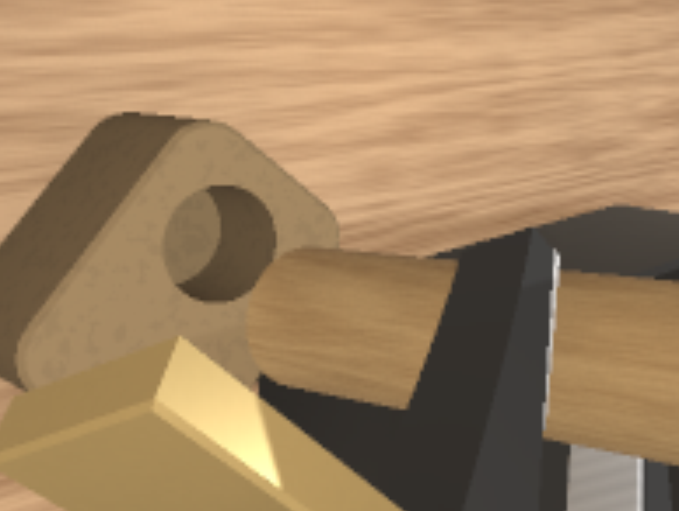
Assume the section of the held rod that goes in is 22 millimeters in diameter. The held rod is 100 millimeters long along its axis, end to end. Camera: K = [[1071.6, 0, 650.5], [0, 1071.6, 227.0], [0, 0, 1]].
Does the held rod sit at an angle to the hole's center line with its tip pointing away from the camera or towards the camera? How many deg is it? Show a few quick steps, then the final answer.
If it were straight, the held rod would be seen about 34° from end-on
It's seen about 40° from end-on
Its tail end leans 40 - 34 = 6° away from the camera, so its tip points towards the camera
So: Towards, 6 degrees
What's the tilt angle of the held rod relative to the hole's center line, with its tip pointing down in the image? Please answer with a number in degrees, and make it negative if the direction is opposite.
5
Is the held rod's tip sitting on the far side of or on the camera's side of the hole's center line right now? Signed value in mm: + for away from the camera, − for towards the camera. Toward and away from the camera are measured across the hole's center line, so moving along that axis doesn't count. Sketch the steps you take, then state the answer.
Tip at (306, 316), hole at (221, 244)
Gap along the axis ≈ 43.3 mm
Pushed straight in, it lands at (175, 277)
Its miss has a component of 33.5 px towards the camera
Scale that way ≈ 5.12 px/mm
Offset = 33.5 / 5.12 = 6.5 mm
So: -6.5
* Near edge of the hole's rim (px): (165, 227)
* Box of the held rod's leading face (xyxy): [246, 246, 360, 386]
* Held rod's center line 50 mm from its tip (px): (559, 354)
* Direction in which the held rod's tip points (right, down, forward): [-0.84, -0.05, 0.54]
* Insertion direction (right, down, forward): [-0.76, -0.11, 0.64]
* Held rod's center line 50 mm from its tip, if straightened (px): (524, 382)
